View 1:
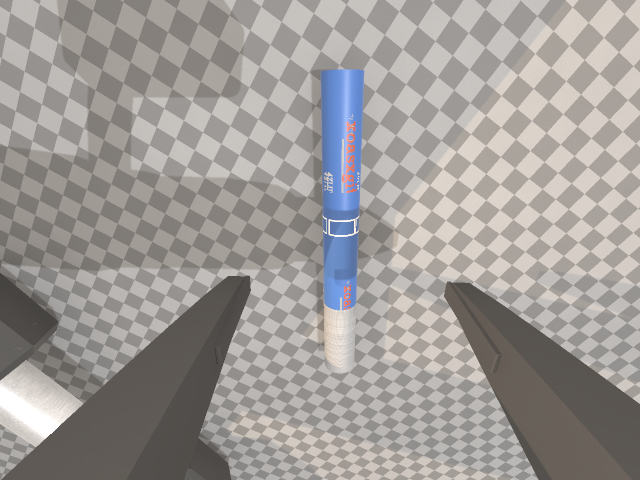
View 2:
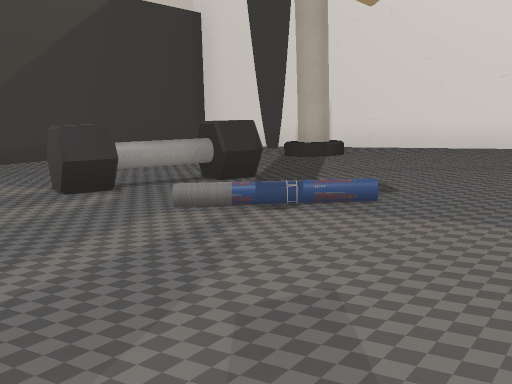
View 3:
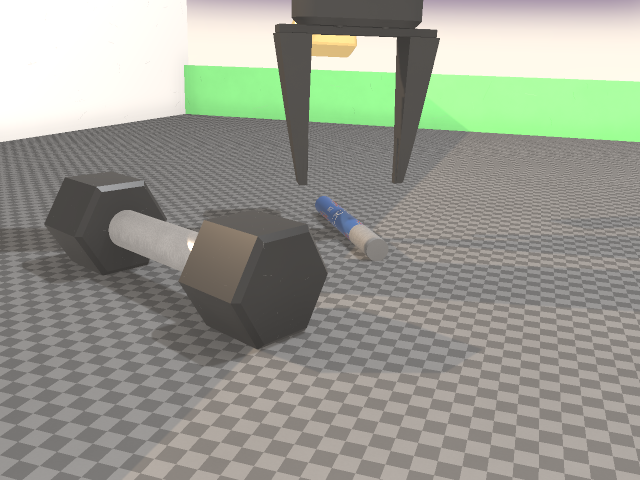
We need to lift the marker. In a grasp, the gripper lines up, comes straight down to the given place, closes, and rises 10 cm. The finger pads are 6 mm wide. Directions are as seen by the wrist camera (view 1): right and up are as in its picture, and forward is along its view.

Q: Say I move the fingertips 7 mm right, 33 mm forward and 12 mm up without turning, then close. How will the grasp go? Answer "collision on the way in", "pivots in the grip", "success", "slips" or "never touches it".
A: success

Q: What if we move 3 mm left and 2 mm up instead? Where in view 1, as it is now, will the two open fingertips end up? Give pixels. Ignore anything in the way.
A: (241, 276) and (436, 282)

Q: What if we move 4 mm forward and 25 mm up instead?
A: (253, 214) and (440, 220)

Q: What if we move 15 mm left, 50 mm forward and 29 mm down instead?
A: (242, 326) and (376, 330)

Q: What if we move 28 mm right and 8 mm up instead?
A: (329, 260) and (523, 265)

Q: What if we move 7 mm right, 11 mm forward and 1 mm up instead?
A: (275, 276) and (453, 281)

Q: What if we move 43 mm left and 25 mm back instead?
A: (78, 294) and (326, 302)
